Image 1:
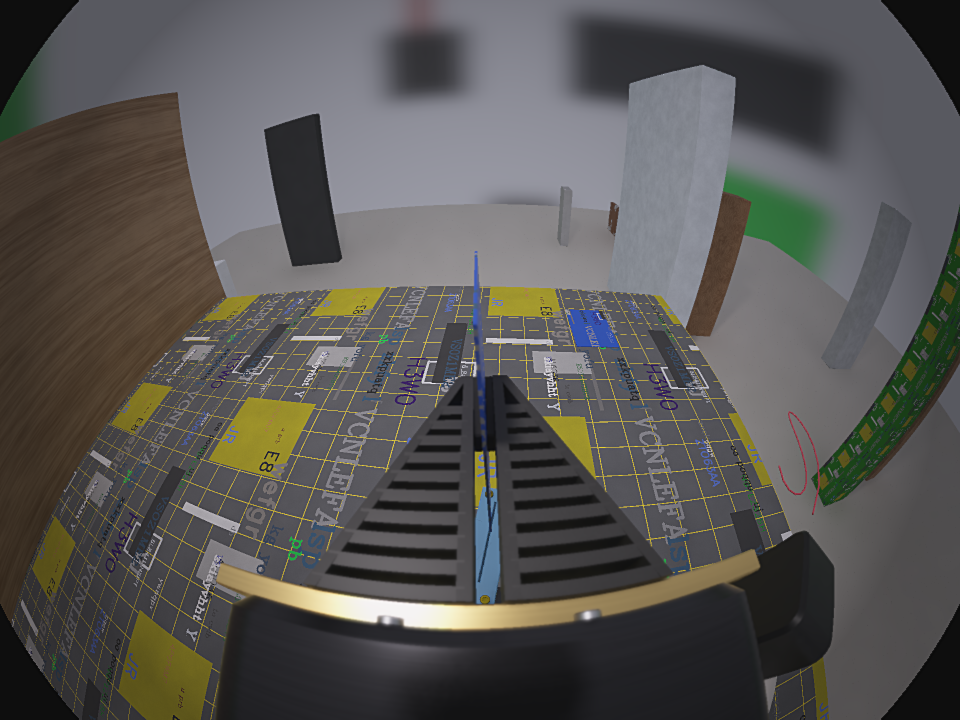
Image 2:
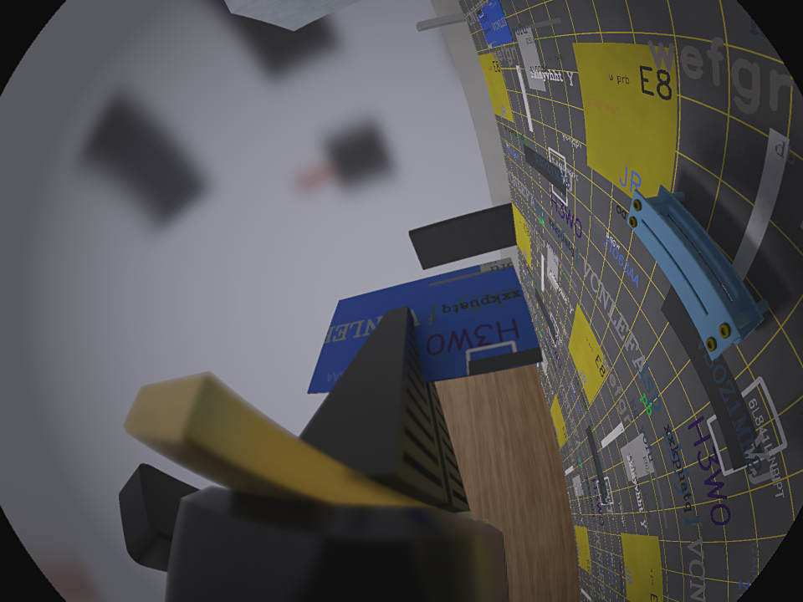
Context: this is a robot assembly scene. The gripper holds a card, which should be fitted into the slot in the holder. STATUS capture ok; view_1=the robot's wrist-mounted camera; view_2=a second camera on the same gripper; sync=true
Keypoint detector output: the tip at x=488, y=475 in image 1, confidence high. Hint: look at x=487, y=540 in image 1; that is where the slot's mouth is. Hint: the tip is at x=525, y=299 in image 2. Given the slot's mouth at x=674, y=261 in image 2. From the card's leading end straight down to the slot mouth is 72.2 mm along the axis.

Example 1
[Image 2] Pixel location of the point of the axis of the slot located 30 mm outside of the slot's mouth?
x=623, y=277
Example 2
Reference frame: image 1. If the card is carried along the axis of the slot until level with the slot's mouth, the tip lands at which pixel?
x=488, y=536
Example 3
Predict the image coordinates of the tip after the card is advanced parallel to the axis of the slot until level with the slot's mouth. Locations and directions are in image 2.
x=671, y=257
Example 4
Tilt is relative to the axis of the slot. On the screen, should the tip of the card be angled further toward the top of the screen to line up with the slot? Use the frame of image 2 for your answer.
Yes
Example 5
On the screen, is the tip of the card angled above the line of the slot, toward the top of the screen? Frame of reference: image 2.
No
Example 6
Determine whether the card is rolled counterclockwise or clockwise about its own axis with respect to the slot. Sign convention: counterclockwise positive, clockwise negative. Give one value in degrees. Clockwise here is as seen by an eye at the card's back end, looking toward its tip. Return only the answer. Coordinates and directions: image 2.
12
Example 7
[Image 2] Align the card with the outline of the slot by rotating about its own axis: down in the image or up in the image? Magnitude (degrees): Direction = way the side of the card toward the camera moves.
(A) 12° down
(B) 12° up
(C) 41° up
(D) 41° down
A
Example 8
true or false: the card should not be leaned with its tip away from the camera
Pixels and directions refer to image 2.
false
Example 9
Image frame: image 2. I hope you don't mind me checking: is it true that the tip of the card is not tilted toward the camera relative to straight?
No
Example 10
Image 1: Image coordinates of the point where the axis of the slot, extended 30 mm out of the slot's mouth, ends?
x=487, y=520
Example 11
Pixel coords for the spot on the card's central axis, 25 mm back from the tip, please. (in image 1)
x=486, y=436
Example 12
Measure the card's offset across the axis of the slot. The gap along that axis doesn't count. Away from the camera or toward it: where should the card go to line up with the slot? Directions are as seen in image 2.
Toward it
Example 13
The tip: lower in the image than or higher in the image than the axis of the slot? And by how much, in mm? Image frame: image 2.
2.1 mm higher
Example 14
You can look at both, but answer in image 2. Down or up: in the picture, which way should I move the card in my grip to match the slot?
down
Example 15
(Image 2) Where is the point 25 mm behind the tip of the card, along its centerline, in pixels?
x=459, y=314
